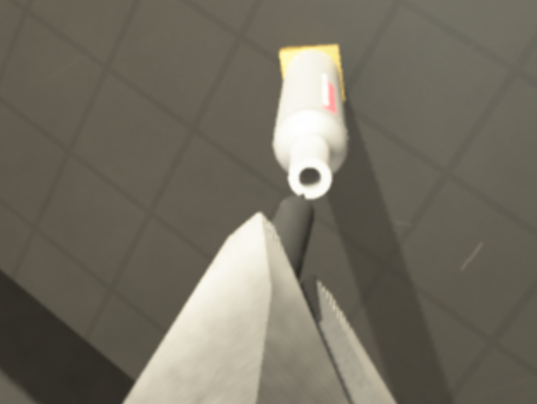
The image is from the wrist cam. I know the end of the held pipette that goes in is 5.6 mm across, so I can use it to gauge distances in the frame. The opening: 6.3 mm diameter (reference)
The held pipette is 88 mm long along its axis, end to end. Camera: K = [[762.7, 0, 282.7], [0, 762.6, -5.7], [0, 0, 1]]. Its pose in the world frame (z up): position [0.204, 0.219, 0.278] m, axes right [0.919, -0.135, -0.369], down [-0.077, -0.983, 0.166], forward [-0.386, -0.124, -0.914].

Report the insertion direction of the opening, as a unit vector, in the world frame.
[-0.33, 0.00, -0.94]
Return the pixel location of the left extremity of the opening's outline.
(297, 177)
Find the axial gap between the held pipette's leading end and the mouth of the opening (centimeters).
1.12
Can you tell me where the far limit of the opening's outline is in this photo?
(309, 189)
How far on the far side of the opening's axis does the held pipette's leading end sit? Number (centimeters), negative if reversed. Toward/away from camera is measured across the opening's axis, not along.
-0.01
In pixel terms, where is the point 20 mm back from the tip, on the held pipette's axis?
(295, 216)
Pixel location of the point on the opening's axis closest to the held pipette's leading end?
(309, 195)
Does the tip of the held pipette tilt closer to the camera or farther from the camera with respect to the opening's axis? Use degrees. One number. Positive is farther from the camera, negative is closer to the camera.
+9
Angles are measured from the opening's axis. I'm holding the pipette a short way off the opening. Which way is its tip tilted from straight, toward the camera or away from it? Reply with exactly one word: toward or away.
away
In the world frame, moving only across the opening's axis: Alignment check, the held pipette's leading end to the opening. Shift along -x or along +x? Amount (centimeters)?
0.15 cm +x
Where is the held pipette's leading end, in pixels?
(302, 194)
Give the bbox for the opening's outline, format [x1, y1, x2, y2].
[297, 166, 322, 189]
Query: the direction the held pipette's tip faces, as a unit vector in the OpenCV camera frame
[0.10, 0.03, 0.99]
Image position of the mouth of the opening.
(310, 178)
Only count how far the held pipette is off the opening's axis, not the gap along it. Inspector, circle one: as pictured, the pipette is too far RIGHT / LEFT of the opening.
Left
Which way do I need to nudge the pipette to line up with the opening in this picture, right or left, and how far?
Right, 1.6 mm
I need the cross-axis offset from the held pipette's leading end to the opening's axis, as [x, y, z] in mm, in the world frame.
[1.5, -0.4, -0.5]
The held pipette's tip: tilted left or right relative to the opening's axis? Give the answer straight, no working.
right
